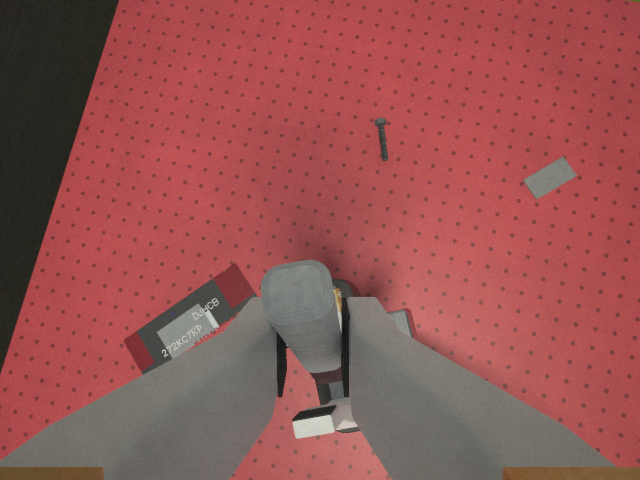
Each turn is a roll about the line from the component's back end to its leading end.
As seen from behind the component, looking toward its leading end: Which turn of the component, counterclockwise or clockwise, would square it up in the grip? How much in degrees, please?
Clockwise, 8°
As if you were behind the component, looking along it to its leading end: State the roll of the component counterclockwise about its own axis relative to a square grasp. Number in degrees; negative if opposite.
+8
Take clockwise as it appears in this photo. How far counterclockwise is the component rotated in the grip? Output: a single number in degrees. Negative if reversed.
+8
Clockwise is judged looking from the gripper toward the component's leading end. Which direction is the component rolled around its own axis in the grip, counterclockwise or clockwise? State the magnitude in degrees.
Counterclockwise, 8°
